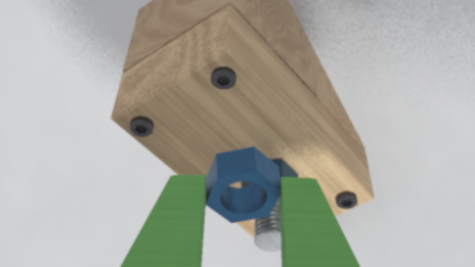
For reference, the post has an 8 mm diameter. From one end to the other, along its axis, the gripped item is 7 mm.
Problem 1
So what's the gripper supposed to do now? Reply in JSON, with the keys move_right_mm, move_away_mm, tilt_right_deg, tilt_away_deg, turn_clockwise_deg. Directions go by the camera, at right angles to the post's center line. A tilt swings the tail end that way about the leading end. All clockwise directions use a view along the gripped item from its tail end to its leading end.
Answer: {"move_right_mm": 6.3, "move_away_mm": 29.5, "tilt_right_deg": -5, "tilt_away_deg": 3, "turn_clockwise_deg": 0}
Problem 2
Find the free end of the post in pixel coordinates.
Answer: (271, 242)
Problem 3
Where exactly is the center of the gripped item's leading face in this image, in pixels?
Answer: (241, 172)
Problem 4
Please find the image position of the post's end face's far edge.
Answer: (270, 252)
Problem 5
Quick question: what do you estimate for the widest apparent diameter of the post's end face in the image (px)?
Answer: 33
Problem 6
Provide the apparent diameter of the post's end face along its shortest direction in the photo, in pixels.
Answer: 20
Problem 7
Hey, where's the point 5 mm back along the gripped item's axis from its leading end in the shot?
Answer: (243, 190)
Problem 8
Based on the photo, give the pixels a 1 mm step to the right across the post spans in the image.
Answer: 4.3
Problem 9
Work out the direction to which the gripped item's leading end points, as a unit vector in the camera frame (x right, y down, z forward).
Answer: [-0.06, -0.58, 0.82]
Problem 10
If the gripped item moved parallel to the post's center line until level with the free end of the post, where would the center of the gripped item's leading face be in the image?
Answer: (241, 153)
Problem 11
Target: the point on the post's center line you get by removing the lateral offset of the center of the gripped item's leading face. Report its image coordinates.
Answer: (271, 261)
